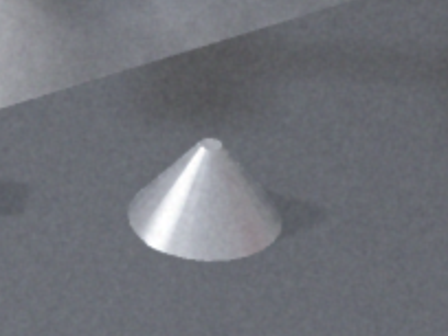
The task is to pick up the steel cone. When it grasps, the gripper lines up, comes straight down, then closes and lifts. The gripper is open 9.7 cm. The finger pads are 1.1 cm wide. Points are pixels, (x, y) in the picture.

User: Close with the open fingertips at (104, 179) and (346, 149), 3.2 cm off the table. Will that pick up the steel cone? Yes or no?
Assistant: No
